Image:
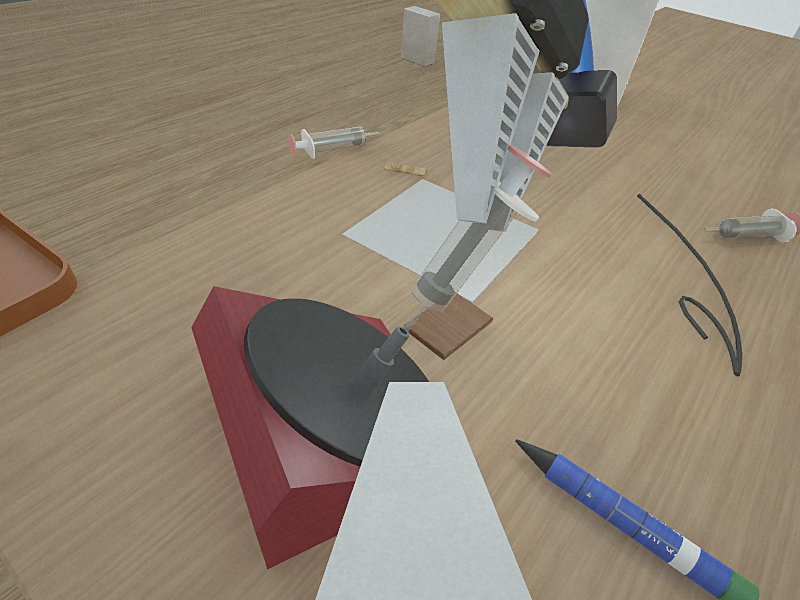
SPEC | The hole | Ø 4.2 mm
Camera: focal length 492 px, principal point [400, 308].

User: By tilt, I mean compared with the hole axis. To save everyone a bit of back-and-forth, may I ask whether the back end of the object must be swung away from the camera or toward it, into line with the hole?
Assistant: Away
